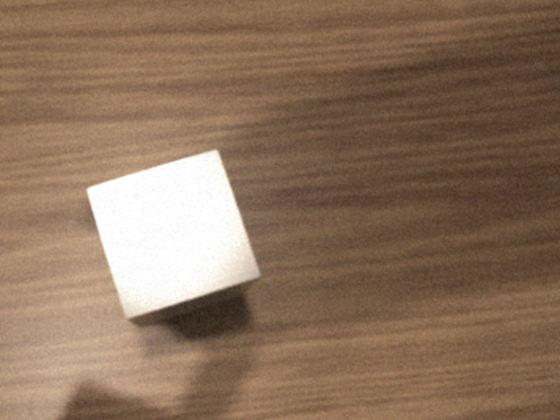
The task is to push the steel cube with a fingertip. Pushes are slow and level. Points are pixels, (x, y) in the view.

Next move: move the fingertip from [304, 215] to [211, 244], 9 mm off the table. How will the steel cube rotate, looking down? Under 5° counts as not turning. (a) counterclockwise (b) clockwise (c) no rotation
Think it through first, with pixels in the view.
In the view, it goes mostly left.
The center of mass is at [174, 247]. Projected to the push's height, it's at [175, 254].
The push's line passes through the center of mass.
Pushing left, through the center of mass, slides it with almost no turn.
Answer: c
